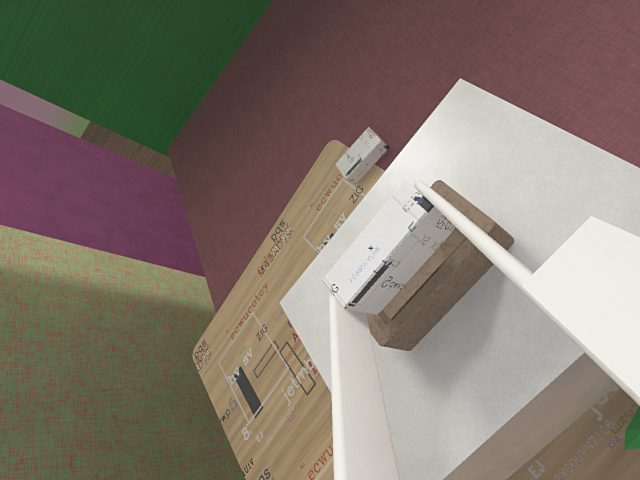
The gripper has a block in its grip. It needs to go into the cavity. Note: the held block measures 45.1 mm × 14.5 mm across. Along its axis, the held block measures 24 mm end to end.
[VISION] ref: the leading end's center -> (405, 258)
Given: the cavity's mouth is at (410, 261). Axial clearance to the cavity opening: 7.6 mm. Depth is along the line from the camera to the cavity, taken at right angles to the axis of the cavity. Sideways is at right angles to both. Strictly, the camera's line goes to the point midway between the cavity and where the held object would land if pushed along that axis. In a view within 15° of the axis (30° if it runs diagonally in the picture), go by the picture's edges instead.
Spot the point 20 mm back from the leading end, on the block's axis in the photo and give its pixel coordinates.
(379, 247)
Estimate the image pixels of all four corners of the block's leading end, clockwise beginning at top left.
(432, 202), (458, 223), (378, 312), (358, 288)
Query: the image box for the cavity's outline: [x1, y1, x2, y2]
[358, 199, 470, 323]
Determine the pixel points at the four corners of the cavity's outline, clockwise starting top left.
(437, 199), (470, 227), (383, 323), (358, 291)
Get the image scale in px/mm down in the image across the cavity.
2.6
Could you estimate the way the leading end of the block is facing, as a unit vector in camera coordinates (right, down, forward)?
[0.60, 0.21, 0.77]
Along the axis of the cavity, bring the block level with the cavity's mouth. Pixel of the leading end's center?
(415, 263)
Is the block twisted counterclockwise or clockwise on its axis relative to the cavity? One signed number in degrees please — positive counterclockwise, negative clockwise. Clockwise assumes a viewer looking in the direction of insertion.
0.0
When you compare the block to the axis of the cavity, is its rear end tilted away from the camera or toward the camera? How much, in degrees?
Toward, 5.8 degrees
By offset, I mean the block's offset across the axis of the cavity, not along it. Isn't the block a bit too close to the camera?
Yes
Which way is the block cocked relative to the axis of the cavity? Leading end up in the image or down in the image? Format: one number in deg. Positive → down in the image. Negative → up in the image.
-1.9
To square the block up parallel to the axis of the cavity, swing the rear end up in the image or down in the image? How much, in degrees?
Up, 1.9 degrees
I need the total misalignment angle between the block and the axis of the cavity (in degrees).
6.1 degrees
